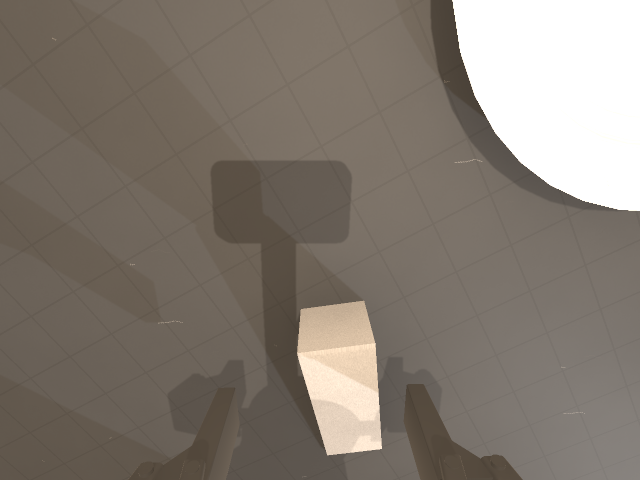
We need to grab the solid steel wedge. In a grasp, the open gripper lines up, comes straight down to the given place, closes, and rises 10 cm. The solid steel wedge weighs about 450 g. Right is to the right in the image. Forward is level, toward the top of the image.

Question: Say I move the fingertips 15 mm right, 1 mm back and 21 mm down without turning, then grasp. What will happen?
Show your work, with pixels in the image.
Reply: Open fingertips: (277, 375) and (425, 373)
Their height above the table: 10 mm
Way in: clear.
The fingers overlap it by 18 mm from their tips.
Width at the pads: 33 mm
Once gripped, the pads press on it head-on.
Weight: about 450 g
Center of mass: (342, 377), 1 mm horizontally from the middle of where it's gripped
The pads can hold that.
Answer: It's held firmly, and lifts cleanly.

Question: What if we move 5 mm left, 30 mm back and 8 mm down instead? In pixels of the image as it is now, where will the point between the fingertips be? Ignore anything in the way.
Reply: (310, 441)

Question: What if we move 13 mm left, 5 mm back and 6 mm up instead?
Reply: (291, 424)

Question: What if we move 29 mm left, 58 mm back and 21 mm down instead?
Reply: (267, 459)

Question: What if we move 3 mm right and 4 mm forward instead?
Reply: (328, 398)

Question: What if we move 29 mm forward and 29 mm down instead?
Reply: (320, 312)

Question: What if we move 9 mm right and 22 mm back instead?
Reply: (340, 443)
